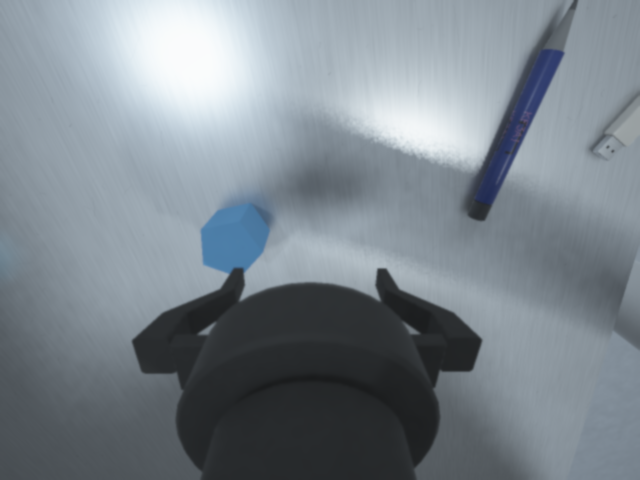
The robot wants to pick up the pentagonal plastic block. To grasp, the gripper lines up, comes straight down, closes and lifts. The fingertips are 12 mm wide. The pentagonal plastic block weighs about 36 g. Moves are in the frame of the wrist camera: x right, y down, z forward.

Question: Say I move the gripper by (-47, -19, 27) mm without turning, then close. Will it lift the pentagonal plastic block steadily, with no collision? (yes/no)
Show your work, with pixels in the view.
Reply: Open fingertips: (181, 243) and (296, 243)
Their height above the table: 31 mm
Way in: clear.
The fingers overlap it by 6 mm from their tips.
Width at the pads: 38 mm
Once gripped, the pads press on it head-on.
Weight: about 36 g
Center of mass: (236, 238), 3 mm horizontally from the middle of where it's gripped
The pads can hold that.
Answer: yes
